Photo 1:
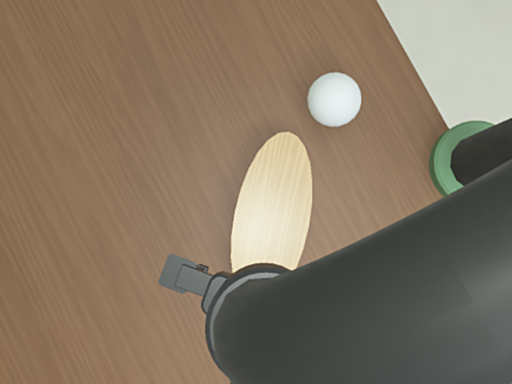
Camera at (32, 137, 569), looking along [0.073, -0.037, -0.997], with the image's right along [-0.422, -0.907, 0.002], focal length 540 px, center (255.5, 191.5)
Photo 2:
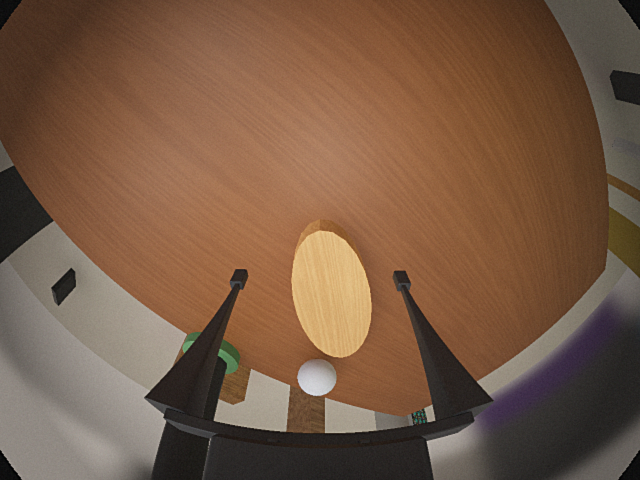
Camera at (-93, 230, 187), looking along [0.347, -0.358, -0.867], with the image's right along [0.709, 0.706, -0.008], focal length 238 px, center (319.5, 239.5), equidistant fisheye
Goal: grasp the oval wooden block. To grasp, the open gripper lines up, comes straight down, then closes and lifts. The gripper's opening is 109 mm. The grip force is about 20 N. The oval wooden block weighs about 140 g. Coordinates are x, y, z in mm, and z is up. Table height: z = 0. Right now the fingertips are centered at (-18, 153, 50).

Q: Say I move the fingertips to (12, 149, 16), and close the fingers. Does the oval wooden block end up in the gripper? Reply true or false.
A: true

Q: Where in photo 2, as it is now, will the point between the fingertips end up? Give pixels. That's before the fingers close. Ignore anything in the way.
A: (340, 272)

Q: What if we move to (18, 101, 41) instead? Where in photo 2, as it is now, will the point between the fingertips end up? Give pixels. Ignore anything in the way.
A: (307, 321)

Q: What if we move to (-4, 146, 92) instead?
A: (327, 333)

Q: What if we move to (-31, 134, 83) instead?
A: (284, 311)

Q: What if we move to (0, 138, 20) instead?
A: (321, 274)
